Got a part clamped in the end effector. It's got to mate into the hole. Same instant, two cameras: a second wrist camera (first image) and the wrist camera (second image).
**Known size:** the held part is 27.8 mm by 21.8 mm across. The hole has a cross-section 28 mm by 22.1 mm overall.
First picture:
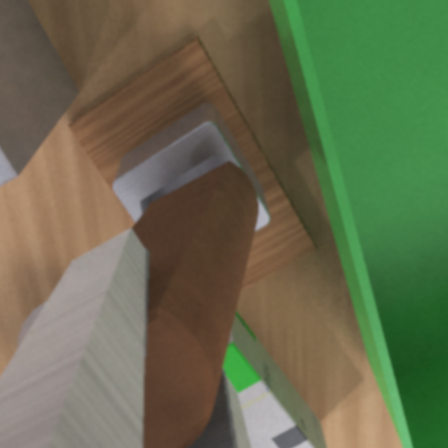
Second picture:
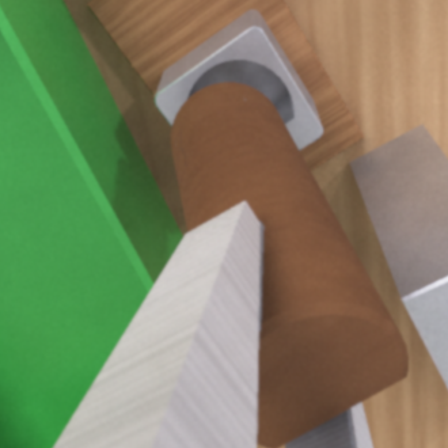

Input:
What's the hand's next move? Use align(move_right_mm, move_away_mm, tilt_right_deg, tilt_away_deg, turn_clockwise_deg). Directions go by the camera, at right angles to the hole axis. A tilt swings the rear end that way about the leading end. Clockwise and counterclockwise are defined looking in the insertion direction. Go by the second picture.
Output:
align(3.3, -2.3, -8, -3, -2)
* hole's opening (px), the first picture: [191, 203]
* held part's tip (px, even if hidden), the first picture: [204, 208]
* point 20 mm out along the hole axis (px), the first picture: [191, 229]
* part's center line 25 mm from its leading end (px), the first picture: [190, 237]
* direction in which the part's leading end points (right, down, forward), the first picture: [0.19, -0.45, 0.87]
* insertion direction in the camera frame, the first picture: [0.05, -0.51, 0.86]
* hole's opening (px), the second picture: [240, 116]
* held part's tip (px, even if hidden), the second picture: [226, 137]
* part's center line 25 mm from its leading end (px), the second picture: [242, 180]
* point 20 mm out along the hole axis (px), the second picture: [240, 142]
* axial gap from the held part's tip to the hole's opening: 10 mm
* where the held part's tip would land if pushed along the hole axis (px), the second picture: [227, 125]
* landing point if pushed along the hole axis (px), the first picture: [204, 195]

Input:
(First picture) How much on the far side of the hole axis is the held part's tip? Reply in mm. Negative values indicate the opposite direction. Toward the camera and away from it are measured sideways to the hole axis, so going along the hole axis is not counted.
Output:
-2

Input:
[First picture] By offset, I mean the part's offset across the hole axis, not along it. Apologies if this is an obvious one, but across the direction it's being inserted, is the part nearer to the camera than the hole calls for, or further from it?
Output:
nearer
